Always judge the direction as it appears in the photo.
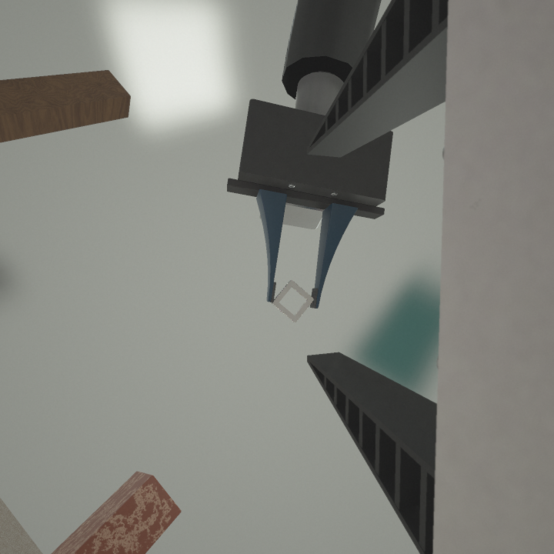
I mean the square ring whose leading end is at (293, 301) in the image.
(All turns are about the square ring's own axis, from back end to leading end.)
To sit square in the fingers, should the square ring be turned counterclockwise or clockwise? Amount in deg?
counterclockwise, 32.0°
